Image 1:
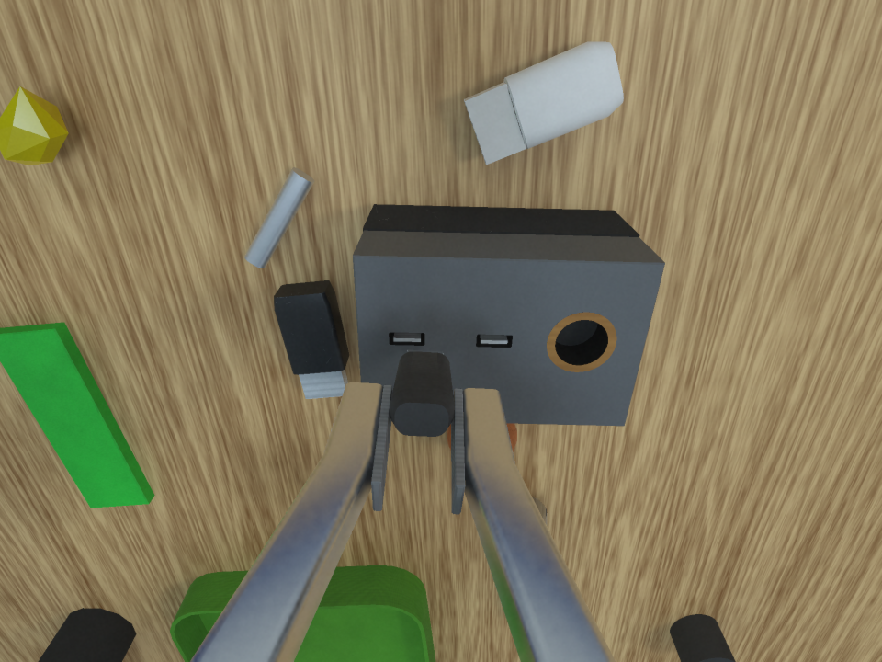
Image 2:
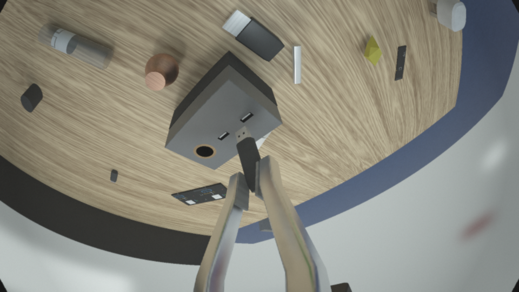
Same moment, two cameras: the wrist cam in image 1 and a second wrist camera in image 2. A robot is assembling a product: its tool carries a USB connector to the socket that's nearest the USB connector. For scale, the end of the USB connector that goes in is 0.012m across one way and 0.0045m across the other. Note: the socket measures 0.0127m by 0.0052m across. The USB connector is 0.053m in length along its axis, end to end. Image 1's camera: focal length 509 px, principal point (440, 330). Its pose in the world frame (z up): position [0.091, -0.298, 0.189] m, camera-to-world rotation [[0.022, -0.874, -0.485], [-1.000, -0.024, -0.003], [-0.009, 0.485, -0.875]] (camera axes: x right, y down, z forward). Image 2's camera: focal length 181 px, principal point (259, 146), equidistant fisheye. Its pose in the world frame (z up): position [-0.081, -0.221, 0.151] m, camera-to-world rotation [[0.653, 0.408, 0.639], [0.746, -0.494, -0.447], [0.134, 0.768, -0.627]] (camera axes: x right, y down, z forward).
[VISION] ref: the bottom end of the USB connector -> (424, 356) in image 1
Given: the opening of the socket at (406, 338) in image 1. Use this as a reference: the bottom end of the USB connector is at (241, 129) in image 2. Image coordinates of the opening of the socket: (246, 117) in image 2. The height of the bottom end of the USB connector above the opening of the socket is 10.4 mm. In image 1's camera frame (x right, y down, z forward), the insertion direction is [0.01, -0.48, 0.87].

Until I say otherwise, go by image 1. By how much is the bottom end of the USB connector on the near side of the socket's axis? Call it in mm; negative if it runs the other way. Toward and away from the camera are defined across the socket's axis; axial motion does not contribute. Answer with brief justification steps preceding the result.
Image 1: tip at (424, 356), socket at (406, 338)
Image 2: tip at (241, 129), socket at (246, 117)
Let g be the gap along the axis, d the offset away from image 1's camera, and s the offset to the right in image 1
s ≈ 6.8 mm
In image 1 it looks 5.2 mm out along the axis: 0.5 g + 0.86 d - 0.03 s = 5.2
In image 2 it looks 9.6 mm out along the axis: 0.67 g - 0.62 d + 0.41 s = 9.6
Solving: g = 10.4 mm, d = 0.2 mm
=> -0.2
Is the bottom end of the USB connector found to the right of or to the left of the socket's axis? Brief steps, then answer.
Tip at (424, 356), socket at (406, 338)
Gap along the axis ≈ 10.4 mm
Pushed straight in, it lands at (425, 341)
Its miss has a component of 19.2 px right
Scale that way ≈ 2.84 px/mm
Offset = 19.2 / 2.84 = 6.8 mm
=> Right
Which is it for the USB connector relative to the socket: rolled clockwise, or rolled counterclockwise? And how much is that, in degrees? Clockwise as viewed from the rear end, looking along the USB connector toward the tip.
Clockwise, 2°
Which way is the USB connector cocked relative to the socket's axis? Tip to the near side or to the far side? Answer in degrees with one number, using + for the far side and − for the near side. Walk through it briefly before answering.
If it were straight, the USB connector would be seen about 32° from end-on
It's seen about 16° from end-on
Its rear end leans 32 - 16 = 16° to the near side, so its tip points to the far side
=> 16
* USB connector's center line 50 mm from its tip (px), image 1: (421, 414)
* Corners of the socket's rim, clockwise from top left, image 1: (388, 332), (424, 332), (424, 345), (389, 344)
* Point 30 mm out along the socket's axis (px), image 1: (400, 388)
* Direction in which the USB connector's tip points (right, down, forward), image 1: [-0.02, -0.23, 0.97]
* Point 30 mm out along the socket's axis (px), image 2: (250, 143)
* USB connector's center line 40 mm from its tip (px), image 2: (254, 173)
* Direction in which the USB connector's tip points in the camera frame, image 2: [-0.29, -0.86, 0.42]
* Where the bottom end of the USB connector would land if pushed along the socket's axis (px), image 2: (240, 121)
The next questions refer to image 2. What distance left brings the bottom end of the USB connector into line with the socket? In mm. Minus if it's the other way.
-5.6
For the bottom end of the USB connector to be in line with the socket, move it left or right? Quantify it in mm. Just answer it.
Right, 5.6 mm
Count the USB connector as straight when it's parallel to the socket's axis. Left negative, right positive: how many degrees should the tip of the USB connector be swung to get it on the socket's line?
9°
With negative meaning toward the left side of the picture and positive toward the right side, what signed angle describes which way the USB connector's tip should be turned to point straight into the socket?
+9°
